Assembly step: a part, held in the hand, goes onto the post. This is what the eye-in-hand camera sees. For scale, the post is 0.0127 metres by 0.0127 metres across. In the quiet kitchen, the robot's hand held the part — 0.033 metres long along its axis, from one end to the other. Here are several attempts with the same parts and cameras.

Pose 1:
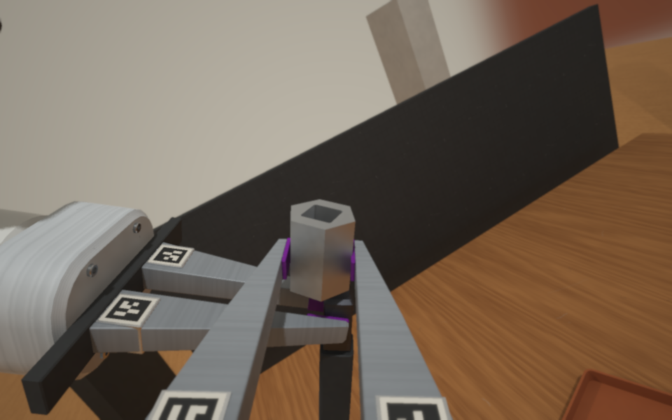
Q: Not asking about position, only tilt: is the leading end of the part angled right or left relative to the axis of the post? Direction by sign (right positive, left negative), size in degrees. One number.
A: -2

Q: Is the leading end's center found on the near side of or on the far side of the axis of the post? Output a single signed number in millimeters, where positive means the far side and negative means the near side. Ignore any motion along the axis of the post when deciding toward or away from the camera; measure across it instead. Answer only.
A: 0.5
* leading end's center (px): (318, 281)
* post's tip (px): (338, 292)
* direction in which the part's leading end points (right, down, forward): [-0.06, 0.91, 0.41]
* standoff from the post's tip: 5.3 mm

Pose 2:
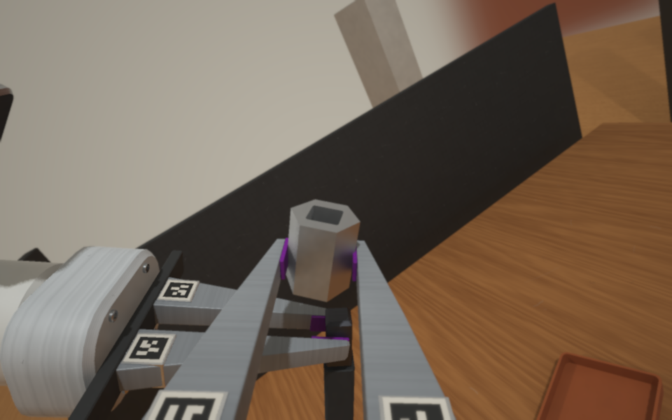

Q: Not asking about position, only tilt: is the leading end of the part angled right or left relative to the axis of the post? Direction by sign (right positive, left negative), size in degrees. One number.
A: -7

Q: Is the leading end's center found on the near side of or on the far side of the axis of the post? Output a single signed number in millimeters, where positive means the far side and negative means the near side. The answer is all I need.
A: -8.0
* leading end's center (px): (316, 281)
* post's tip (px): (338, 314)
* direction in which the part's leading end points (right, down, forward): [-0.12, 0.89, 0.44]
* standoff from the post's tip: 26.0 mm

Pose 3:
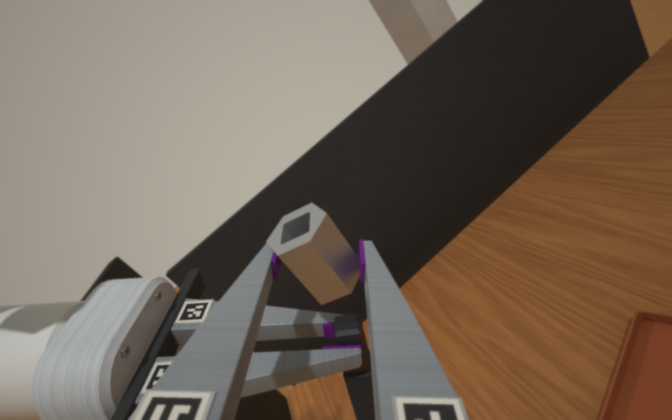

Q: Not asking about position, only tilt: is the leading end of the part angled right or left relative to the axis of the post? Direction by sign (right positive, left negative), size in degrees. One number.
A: 18

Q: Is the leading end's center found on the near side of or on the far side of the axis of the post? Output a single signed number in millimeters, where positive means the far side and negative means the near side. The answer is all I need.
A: 2.0
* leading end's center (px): (335, 277)
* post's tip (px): (346, 322)
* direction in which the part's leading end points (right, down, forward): [0.49, 0.70, 0.52]
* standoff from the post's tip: 25.5 mm

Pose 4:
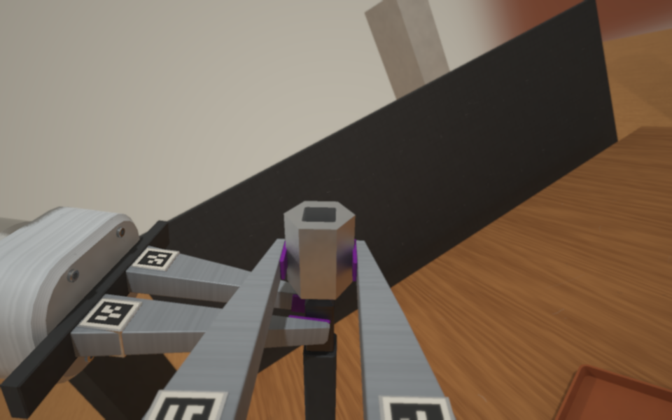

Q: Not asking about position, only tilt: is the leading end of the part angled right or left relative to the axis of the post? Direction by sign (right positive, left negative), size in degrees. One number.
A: 0

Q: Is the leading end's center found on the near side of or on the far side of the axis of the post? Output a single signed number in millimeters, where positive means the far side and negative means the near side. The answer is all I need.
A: 0.0
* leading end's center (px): (320, 281)
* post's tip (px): (320, 293)
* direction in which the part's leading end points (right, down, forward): [-0.01, 0.90, 0.44]
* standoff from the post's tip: 6.8 mm

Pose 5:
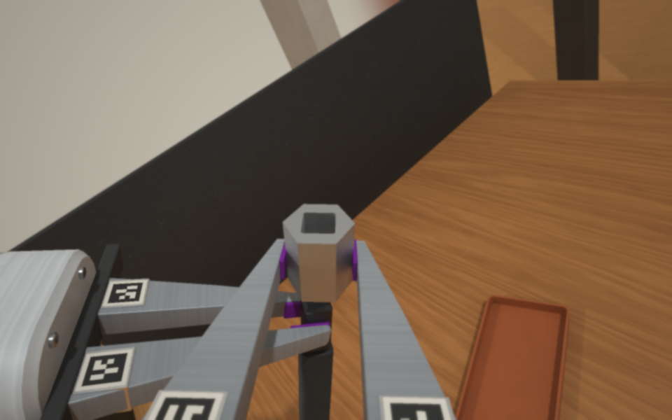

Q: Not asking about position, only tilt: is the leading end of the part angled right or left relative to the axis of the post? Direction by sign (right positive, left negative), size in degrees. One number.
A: 2

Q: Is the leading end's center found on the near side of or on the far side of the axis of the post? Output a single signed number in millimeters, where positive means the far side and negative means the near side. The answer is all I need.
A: 0.4
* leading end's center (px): (320, 280)
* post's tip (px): (316, 299)
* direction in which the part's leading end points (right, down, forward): [-0.01, 0.80, 0.60]
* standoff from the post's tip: 11.2 mm

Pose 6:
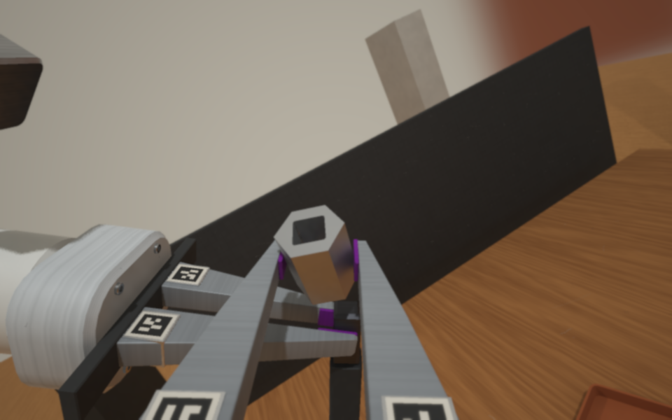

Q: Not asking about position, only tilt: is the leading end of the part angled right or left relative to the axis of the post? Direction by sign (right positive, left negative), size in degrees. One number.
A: 13

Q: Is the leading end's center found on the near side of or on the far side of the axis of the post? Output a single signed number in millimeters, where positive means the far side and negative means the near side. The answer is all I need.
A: -1.0
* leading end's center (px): (327, 278)
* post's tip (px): (347, 307)
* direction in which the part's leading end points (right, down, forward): [0.21, 0.71, 0.68]
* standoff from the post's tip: 15.9 mm

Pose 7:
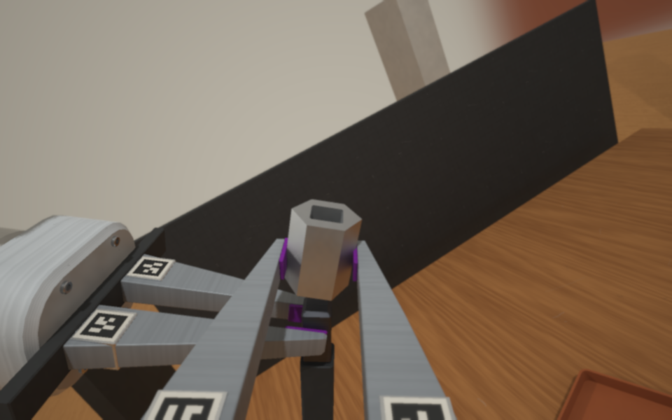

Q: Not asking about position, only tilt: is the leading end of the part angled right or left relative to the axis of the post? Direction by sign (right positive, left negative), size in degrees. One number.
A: -8

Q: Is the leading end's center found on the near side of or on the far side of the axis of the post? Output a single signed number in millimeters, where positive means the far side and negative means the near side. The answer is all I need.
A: 3.3
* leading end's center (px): (315, 281)
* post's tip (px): (317, 304)
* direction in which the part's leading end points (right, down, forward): [-0.16, 0.90, 0.41]
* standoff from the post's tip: 9.9 mm

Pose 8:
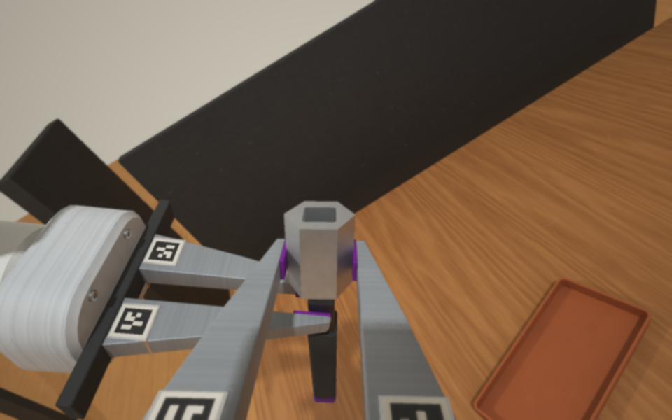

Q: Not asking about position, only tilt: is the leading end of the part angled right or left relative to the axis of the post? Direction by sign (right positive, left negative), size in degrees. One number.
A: -1

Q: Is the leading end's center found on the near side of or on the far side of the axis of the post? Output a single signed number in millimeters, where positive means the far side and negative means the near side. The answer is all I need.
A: -6.2
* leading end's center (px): (320, 281)
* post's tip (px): (321, 291)
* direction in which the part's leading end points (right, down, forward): [-0.01, 0.90, 0.44]
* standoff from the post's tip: 17.7 mm
